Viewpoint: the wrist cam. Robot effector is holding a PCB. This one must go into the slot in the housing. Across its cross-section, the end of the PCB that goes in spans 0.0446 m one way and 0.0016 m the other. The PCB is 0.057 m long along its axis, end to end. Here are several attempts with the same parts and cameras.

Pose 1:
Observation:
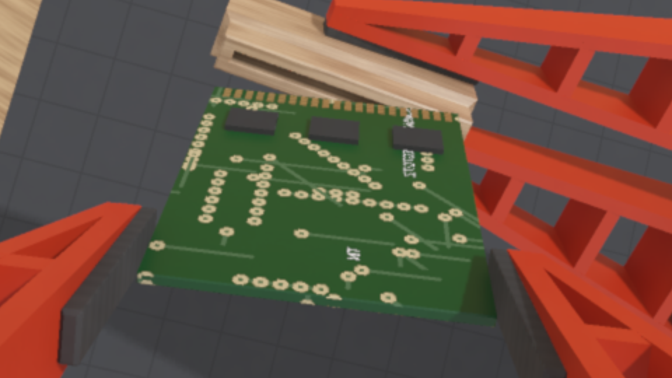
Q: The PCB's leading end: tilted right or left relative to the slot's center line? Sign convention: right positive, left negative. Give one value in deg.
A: 1.6
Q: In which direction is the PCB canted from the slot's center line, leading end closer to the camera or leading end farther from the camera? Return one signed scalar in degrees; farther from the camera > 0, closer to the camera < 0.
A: 0.7
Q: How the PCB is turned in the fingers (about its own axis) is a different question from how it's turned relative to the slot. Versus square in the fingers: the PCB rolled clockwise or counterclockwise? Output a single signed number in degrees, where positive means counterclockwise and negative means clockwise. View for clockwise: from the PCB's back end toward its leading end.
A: 0.0
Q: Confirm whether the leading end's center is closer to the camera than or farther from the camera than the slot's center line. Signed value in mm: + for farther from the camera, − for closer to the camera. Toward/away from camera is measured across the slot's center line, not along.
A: -1.9
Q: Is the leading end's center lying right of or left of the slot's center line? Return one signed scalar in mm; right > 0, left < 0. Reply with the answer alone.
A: -1.5
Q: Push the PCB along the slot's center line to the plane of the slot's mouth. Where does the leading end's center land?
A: (336, 86)
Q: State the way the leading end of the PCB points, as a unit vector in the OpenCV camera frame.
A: [0.09, -0.35, 0.93]

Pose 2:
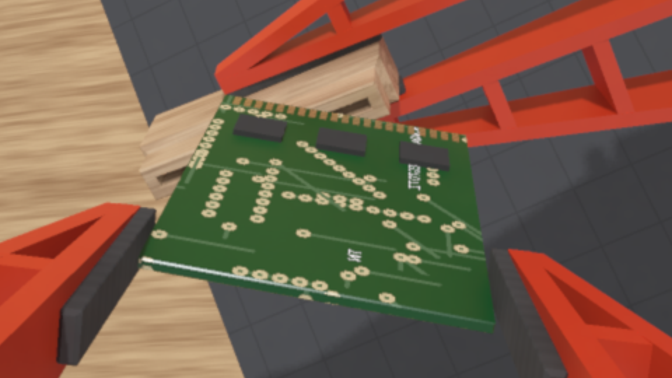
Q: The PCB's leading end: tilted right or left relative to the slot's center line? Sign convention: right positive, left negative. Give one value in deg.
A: 2.3
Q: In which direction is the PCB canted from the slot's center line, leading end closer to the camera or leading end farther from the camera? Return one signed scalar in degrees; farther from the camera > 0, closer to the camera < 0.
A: 3.2
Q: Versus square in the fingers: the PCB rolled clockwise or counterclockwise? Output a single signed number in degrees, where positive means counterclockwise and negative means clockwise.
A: -2.6
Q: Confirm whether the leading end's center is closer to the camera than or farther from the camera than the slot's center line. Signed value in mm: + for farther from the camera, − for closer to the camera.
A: -10.3
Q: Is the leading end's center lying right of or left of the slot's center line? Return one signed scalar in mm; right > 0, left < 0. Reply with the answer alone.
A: 14.5
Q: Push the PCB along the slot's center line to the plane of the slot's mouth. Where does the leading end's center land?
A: (344, 109)
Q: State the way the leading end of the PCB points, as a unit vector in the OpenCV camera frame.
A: [0.12, -0.29, 0.95]

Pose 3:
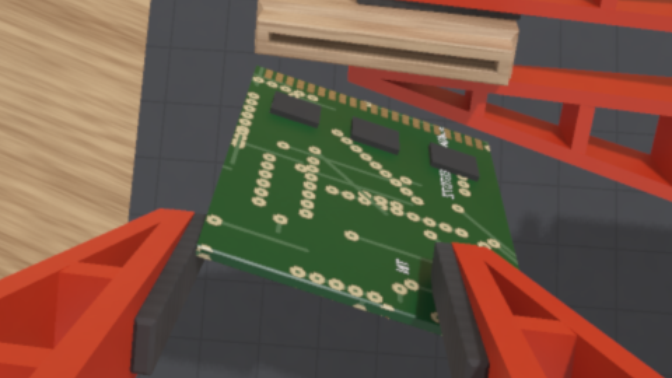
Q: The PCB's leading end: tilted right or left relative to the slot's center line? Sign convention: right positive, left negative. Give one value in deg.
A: -3.4
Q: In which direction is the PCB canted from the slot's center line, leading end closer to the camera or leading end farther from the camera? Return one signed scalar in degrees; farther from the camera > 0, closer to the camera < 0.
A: -2.0
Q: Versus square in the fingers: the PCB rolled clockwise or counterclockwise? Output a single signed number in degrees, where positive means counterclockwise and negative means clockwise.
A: -13.3
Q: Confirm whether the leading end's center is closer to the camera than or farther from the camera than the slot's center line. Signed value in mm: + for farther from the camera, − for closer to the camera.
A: 5.3
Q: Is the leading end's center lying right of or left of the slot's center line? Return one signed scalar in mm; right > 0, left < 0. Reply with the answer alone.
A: -0.3
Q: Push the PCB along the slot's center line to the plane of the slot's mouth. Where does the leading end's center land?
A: (376, 77)
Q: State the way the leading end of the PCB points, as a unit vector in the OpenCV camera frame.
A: [0.09, -0.35, 0.93]

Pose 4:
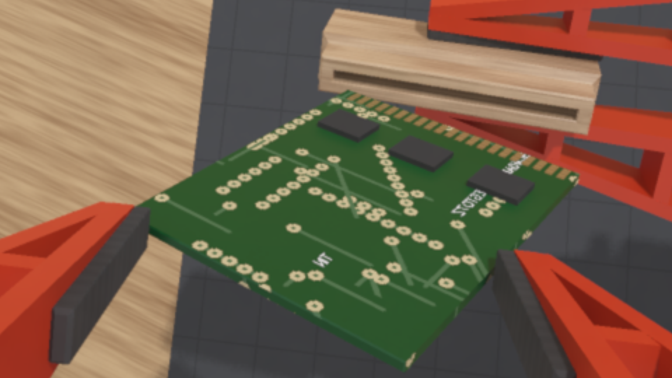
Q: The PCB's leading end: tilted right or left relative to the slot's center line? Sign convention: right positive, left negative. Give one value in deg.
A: 23.6
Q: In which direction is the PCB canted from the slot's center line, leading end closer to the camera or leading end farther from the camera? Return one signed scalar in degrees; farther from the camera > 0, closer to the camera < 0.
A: 0.6
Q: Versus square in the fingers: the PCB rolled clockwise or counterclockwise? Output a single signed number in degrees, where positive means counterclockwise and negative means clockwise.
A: 0.1
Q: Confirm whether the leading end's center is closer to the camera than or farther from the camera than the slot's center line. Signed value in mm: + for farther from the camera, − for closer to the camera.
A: 1.9
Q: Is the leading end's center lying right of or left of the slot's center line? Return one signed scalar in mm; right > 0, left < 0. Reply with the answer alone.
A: 1.4
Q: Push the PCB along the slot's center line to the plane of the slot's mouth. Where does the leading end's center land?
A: (458, 105)
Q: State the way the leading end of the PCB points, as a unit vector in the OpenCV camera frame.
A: [0.59, -0.25, 0.77]

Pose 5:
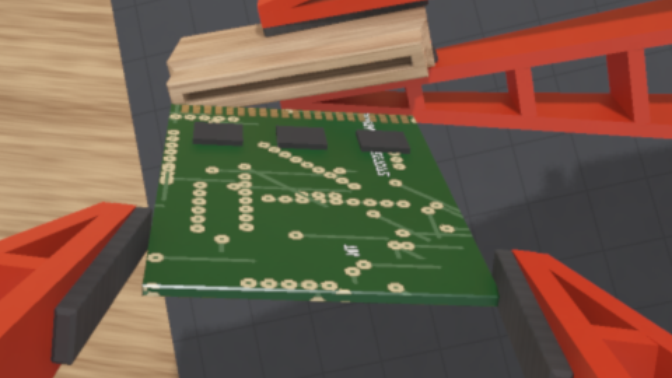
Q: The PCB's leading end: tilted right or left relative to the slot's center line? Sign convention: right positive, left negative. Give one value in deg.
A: -8.4
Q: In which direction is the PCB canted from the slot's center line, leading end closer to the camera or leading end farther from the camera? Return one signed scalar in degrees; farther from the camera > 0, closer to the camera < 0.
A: 3.4
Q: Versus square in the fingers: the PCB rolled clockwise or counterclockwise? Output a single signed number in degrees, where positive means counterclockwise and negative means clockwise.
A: 0.2
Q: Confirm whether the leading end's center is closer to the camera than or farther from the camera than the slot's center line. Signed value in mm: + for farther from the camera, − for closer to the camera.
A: 2.3
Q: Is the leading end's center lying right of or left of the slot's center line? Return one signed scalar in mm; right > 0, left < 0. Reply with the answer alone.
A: 0.9
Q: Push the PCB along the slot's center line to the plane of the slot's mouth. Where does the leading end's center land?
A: (297, 92)
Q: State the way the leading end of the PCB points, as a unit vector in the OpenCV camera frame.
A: [-0.07, -0.31, 0.95]

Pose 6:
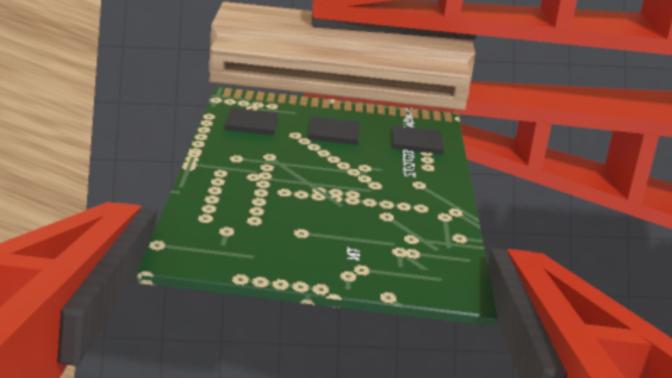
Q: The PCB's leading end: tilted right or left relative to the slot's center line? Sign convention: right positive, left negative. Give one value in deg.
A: 0.0
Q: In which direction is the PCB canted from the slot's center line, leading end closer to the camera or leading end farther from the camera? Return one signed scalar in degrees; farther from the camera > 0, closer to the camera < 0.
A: 0.0
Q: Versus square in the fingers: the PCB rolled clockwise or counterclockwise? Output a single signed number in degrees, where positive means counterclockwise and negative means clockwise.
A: 0.0
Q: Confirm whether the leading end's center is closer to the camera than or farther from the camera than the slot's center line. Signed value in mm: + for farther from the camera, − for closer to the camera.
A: 0.0
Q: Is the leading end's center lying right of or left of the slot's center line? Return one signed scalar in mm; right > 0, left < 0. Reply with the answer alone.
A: 0.0
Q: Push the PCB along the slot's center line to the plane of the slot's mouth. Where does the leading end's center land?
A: (337, 79)
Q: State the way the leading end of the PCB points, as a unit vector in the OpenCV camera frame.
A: [0.09, -0.35, 0.93]

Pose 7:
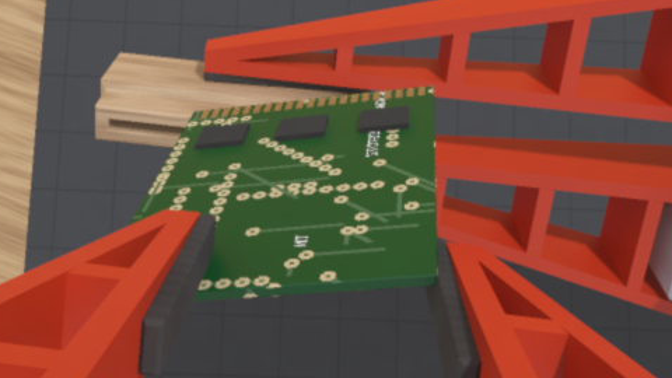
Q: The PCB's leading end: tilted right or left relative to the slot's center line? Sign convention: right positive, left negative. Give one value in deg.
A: 2.9
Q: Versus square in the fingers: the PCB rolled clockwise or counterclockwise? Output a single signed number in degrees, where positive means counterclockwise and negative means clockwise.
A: 14.8
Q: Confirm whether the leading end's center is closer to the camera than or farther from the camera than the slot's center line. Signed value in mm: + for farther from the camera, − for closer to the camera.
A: -13.8
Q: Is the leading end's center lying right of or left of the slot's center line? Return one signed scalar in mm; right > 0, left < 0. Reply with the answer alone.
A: 14.3
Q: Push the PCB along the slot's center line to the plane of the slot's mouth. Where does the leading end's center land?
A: (312, 94)
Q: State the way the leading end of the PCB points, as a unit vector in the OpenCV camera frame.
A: [0.14, -0.34, 0.93]

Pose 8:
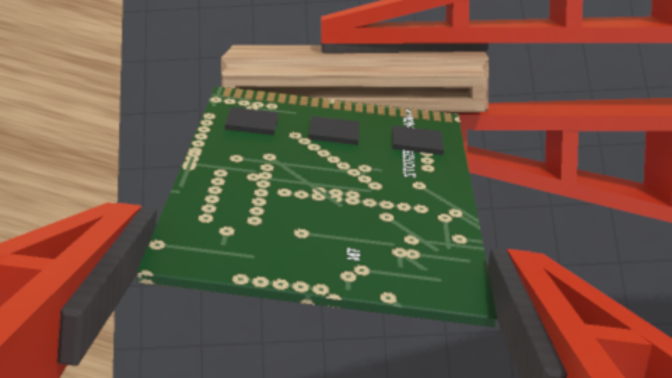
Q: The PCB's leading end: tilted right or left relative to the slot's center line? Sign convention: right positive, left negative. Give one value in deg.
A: 0.0
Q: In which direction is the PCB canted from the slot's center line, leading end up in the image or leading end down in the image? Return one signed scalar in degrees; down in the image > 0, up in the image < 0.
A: -11.8
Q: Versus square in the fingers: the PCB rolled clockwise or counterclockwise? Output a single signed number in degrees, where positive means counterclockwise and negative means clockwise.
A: -0.3
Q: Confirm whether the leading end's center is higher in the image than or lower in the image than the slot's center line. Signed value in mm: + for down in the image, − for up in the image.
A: 0.3
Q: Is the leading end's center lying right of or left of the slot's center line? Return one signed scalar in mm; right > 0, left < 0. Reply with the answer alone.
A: -2.8
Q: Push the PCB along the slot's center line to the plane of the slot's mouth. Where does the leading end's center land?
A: (337, 94)
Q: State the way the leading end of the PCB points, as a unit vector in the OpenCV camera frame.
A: [0.09, -0.35, 0.93]
